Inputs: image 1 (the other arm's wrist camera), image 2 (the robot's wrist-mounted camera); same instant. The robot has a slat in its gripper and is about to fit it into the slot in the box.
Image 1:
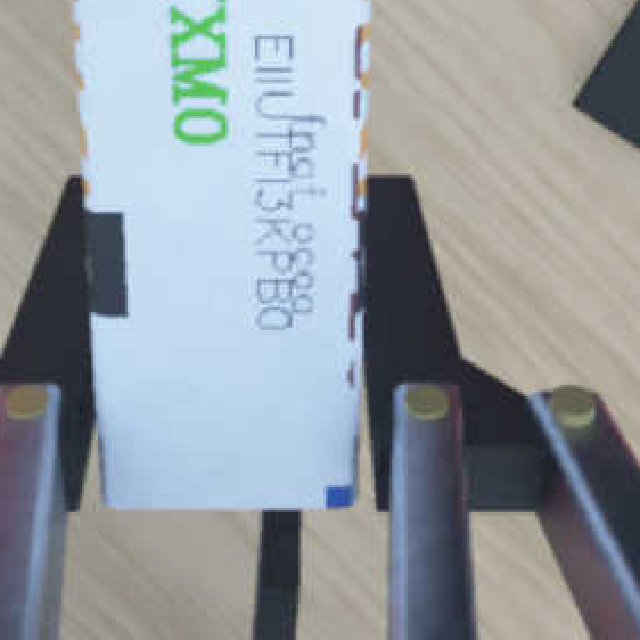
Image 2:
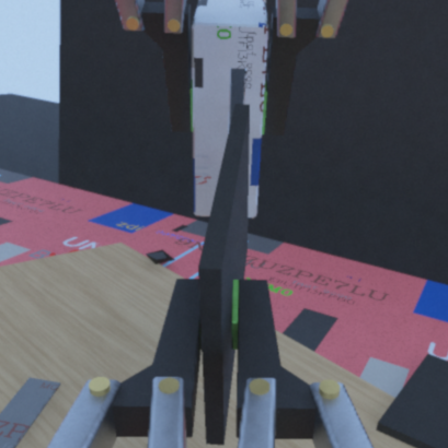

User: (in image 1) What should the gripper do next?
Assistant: Tilt the slat's tail end 4° to the right, pivoting on its leading end. Move the slat 3 mm to the left and 2 mm toward the viewer. Then slide it straight in.
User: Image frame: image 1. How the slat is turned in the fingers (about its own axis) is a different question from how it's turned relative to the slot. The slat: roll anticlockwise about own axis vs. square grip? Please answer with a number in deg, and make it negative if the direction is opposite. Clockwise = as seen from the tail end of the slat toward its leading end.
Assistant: 0
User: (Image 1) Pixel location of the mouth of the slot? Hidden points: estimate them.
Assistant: [265, 291]
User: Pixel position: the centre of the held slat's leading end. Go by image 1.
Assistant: [285, 441]
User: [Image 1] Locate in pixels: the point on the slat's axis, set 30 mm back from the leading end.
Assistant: [272, 600]
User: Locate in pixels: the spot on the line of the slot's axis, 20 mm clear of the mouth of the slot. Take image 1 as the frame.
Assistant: [266, 410]
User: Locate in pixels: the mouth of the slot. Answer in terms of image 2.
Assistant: [235, 145]
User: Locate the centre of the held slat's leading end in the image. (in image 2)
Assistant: [241, 184]
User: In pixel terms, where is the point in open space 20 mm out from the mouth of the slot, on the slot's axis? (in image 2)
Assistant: [234, 168]
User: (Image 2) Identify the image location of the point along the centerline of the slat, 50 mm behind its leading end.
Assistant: [229, 264]
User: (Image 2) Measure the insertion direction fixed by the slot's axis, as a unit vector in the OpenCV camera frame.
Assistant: [0.02, -0.60, 0.80]
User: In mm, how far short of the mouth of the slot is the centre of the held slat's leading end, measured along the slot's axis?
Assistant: 27 mm
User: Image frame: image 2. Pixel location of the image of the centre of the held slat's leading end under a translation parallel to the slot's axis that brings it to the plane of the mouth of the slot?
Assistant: [242, 150]
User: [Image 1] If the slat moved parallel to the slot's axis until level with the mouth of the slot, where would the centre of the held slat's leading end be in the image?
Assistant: [286, 283]
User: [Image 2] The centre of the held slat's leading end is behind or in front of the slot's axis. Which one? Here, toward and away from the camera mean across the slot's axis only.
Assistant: Behind
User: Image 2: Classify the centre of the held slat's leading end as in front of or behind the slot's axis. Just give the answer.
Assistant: Behind
